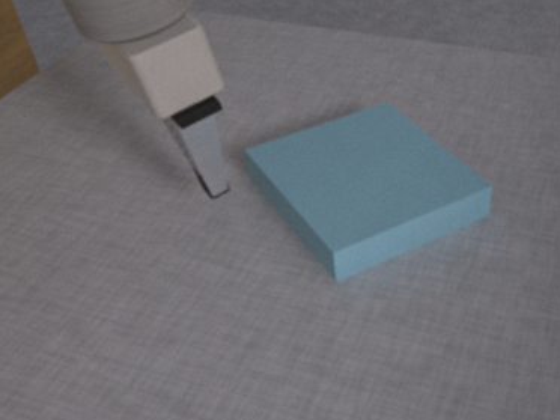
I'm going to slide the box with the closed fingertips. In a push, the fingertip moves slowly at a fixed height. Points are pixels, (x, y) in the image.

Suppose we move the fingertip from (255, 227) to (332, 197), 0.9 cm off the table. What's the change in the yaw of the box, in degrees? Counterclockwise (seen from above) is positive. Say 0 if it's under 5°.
0

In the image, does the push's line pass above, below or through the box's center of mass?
Through it

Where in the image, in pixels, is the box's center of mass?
(364, 181)

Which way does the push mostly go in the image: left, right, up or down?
right
